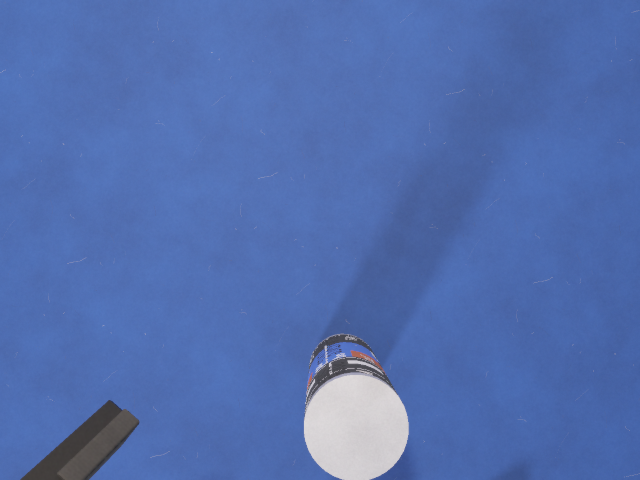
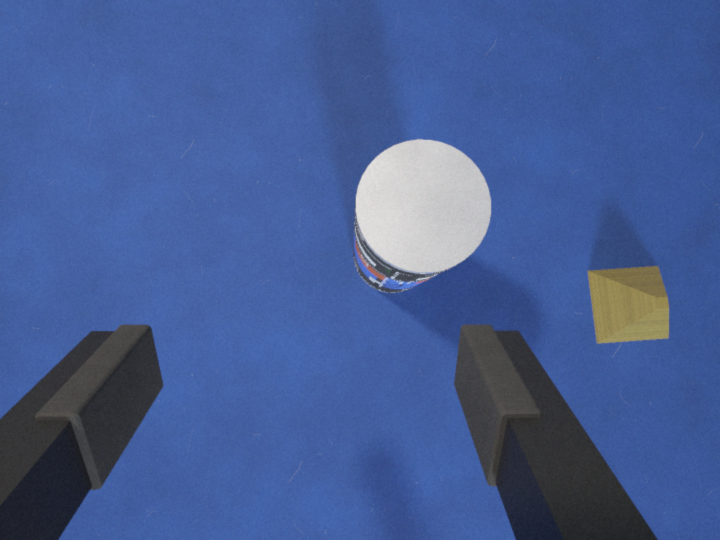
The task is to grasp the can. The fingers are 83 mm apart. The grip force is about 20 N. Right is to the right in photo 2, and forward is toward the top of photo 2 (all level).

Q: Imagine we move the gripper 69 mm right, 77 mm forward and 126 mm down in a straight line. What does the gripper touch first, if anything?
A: The can
